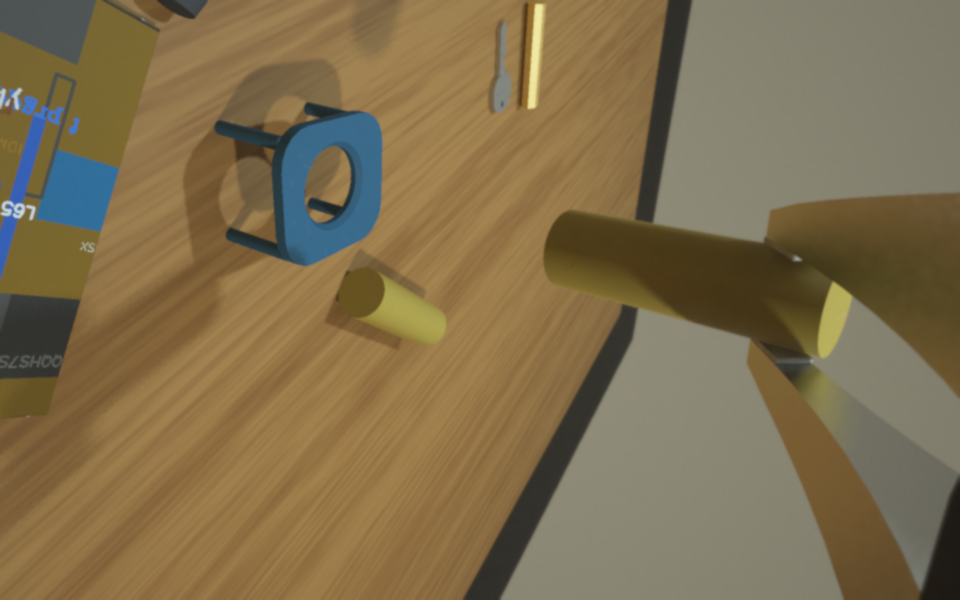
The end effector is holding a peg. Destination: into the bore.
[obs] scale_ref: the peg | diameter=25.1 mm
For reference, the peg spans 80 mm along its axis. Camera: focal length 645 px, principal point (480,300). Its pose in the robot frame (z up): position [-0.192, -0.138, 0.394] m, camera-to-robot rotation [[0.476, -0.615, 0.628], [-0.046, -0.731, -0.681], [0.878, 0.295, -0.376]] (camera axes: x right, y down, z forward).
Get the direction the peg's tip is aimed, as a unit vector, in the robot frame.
[0.20, -0.23, -0.95]
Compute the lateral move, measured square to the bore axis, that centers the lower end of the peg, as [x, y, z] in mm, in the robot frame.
[-5.3, 2.3, 0.0]
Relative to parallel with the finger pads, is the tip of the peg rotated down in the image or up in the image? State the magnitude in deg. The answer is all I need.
0°
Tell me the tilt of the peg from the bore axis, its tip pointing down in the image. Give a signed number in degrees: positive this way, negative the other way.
3
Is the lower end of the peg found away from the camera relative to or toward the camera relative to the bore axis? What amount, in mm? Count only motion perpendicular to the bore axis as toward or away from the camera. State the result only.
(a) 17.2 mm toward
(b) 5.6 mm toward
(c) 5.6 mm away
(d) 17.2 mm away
c
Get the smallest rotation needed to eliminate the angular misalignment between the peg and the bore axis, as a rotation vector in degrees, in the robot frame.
[14, 12, 0]
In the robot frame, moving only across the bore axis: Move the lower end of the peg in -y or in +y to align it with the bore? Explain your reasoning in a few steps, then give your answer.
Move down in the image ≈ 1.7 mm, along [-0.65, -0.76, 0.00]
Move away from the camera ≈ -5.6 mm, along [0.76, -0.65, 0.00]
y: 1.7 × -0.76 + -5.6 × -0.65 = 2.3 mm
Final answer: +y
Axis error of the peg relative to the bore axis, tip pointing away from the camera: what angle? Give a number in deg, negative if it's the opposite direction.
18
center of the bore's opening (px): (335,186)
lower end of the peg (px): (567,248)
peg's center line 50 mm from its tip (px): (717,281)
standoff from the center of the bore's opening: 89.3 mm
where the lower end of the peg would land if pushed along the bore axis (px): (345,185)
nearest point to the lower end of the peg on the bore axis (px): (560,252)
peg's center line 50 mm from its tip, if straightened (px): (725,293)
